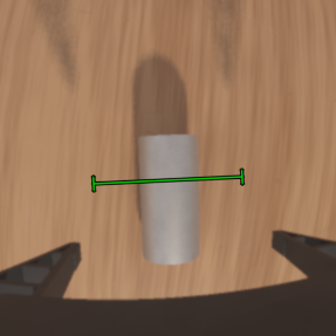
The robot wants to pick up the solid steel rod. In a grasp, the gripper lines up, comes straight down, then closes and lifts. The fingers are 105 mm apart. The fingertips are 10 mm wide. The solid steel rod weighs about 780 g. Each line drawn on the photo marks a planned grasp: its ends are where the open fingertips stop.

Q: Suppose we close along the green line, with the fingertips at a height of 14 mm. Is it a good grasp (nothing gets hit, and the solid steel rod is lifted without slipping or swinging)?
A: Yes
